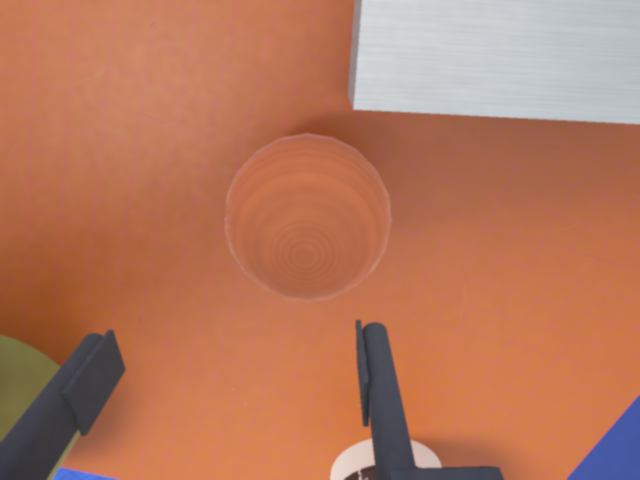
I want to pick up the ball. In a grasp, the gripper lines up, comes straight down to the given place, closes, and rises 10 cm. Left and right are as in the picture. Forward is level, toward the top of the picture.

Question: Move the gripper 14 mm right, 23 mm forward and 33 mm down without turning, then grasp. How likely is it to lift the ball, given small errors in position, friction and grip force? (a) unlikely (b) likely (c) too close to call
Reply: c
